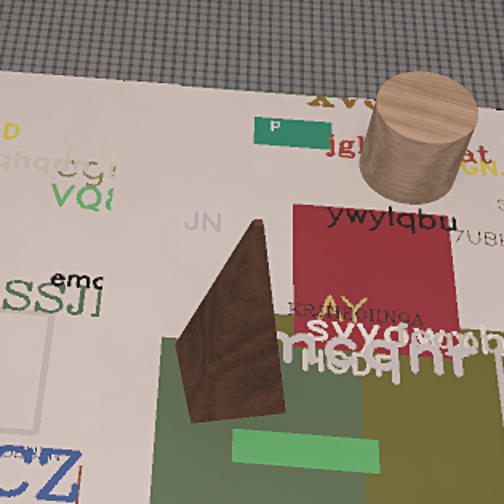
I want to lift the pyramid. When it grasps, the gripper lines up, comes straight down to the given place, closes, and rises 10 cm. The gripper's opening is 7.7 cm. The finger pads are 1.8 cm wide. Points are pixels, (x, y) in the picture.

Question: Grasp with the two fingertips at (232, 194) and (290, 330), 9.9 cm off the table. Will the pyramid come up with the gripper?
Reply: Yes
